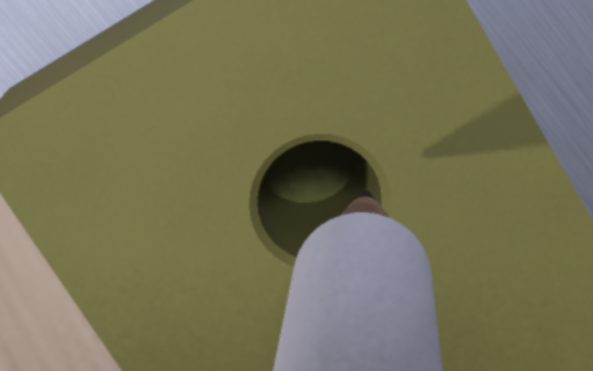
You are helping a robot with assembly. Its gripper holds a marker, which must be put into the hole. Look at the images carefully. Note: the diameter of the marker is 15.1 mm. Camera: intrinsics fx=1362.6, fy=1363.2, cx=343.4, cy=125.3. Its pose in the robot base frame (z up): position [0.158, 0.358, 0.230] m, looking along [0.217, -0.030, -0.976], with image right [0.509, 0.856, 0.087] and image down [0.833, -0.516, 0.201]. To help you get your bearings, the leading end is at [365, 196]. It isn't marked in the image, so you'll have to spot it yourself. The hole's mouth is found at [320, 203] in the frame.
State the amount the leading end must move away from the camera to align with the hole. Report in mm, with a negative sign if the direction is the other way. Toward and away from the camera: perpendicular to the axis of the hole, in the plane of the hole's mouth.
+2.2

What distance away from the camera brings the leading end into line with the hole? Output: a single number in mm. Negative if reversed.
+2.2

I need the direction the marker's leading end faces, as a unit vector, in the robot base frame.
[0.05, 0.10, -0.99]

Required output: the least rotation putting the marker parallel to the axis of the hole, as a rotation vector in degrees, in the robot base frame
[-6, 3, 0]

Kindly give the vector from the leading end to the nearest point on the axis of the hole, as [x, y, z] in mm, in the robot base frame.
[0.8, -6.7, 0.0]

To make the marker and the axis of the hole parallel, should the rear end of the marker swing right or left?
Right

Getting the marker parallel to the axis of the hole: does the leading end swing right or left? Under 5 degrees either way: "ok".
Left

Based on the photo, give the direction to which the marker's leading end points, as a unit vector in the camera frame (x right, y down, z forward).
[0.03, -0.21, 0.98]

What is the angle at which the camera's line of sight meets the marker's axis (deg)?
15.0 degrees

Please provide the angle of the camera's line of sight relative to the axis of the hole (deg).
15.4 degrees

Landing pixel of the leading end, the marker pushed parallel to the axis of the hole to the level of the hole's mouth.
[357, 174]

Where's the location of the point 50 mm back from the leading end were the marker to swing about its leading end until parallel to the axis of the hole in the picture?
[417, 323]

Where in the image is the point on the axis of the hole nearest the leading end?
[326, 226]

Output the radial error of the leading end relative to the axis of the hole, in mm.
6.7 mm
